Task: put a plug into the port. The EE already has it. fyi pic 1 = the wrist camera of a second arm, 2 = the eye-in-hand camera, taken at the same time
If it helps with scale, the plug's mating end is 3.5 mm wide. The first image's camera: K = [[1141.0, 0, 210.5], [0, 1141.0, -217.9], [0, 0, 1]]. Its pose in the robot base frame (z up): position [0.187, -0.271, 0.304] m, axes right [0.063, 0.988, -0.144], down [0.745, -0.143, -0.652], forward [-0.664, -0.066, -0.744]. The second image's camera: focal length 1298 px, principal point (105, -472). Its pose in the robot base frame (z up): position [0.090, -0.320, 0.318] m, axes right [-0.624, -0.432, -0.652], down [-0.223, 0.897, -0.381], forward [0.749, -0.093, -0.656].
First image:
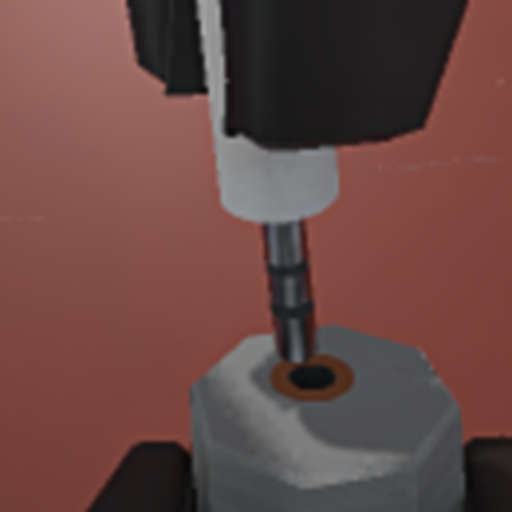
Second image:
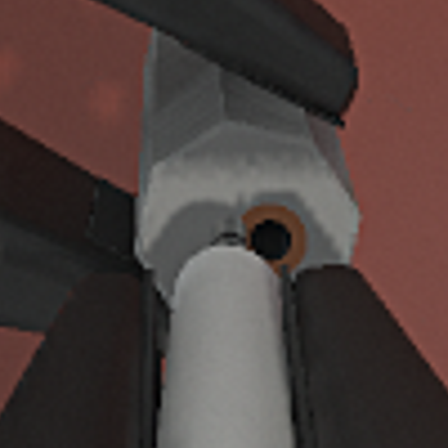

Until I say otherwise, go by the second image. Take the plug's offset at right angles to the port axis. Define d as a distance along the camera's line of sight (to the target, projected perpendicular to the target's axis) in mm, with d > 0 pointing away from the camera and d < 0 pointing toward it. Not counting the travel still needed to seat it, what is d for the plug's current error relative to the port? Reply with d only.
-3.6
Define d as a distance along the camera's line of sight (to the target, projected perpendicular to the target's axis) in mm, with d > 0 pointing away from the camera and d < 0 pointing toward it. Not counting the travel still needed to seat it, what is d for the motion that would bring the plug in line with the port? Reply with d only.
3.6
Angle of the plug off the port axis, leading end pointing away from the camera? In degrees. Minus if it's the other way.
6
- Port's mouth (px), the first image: (312, 377)
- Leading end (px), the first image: (297, 354)
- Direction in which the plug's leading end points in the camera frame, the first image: [0.11, 0.98, 0.14]
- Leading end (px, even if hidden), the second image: (230, 232)
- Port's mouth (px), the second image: (270, 240)
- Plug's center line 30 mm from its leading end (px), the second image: (225, 411)
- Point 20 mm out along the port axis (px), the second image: (289, 367)
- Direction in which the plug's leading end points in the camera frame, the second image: [0.11, 0.11, 0.99]
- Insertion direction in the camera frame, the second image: [0.05, 0.02, 1.00]
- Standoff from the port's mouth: 4.9 mm
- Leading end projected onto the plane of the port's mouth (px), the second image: (228, 206)
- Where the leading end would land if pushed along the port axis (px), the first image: (300, 413)
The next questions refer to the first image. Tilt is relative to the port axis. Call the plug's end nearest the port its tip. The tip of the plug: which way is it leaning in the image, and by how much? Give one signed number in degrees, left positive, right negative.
-3°
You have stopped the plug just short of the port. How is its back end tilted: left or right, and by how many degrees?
Left, 3°
